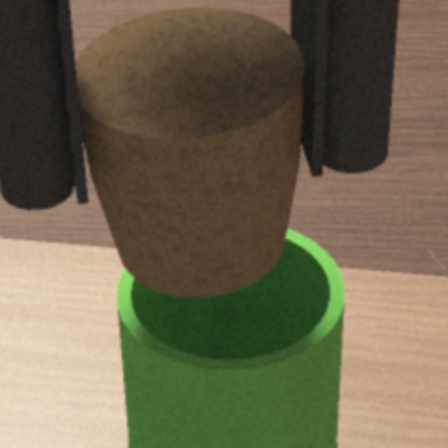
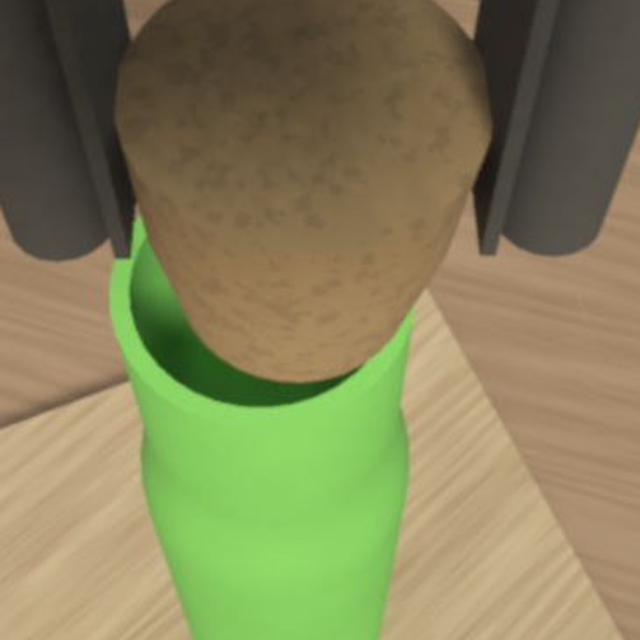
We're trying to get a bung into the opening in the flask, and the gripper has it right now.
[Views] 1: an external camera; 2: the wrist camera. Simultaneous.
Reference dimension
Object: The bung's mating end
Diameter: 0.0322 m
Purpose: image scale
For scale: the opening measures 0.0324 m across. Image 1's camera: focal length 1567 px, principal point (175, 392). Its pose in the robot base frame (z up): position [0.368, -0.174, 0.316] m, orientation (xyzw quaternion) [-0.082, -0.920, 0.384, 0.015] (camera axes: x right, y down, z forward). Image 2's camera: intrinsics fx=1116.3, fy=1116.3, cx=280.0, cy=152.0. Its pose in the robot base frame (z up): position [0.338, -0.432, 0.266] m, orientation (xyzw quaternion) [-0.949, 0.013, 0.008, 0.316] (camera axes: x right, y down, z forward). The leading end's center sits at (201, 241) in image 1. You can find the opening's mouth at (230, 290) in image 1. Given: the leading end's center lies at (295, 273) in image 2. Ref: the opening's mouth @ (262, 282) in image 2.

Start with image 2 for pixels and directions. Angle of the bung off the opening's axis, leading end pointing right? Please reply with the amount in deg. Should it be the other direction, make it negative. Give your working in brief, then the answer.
Leading end at (295, 273)
30 mm back along its center line: (303, 107)
If it were straight, that would be at (291, 105)
The difference has a component of 12.1 px right
At about 10.91 px/mm, that's 12.1 / 10.91 = 1.1 mm
Its top leans asin(1.1 / 30) = 2° that way, so its leading end points left
Final answer: -2

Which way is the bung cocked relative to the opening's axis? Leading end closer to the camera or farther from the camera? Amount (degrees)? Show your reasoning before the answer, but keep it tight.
If it were straight, the bung would be seen about 31° from end-on
It's seen about 30° from end-on
Its top leans 31 - 30 = 1° closer to the camera, so its leading end points farther from the camera
Final answer: farther, 1°

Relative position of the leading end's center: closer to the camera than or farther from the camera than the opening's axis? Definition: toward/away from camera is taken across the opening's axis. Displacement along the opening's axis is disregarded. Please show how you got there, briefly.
Image 2: leading end at (295, 273), opening at (262, 282)
Image 1: leading end at (201, 241), opening at (230, 290)
Let g be the gap along the axis, d the offset away from image 2's camera, and s the offset to the right in image 2
s ≈ 3.9 mm
In image 2 it looks 0.8 mm out along the axis: 0.5 g + 0.86 d - 0.02 s = 0.8
In image 1 it looks 7.9 mm out along the axis: 0.75 g - 0.64 d - 0.13 s = 7.9
Solving: g = 8.1 mm, d = -3.7 mm
Final answer: closer
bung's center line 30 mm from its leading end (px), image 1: (188, 82)
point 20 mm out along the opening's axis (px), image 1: (228, 192)
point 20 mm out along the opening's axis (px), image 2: (256, 187)
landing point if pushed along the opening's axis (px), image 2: (296, 307)
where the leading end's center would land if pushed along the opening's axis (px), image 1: (202, 279)
